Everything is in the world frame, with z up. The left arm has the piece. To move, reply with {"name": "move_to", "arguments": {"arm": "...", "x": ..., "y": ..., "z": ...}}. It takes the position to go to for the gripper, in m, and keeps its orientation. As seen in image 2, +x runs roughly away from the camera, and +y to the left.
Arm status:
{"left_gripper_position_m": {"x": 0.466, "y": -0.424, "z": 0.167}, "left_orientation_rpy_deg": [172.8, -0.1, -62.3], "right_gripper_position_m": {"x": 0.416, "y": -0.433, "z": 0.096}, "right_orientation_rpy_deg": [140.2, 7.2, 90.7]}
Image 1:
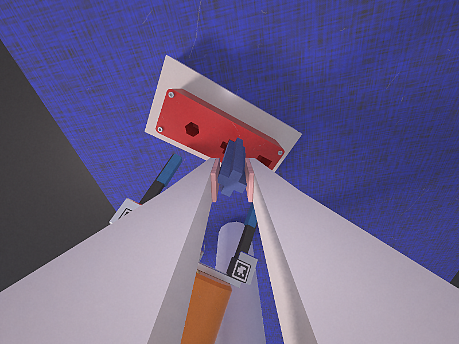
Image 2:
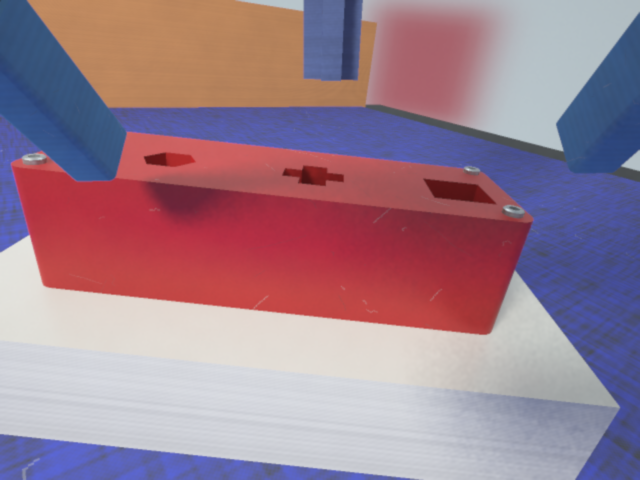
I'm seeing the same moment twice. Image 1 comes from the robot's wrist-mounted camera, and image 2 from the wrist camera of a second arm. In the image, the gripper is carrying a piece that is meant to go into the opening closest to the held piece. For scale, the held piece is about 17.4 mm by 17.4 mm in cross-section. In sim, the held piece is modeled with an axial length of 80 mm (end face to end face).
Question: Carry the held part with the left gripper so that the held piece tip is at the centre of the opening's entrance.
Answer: {"name": "move_to", "arguments": {"arm": "left", "x": 0.452, "y": -0.422, "z": 0.139}}
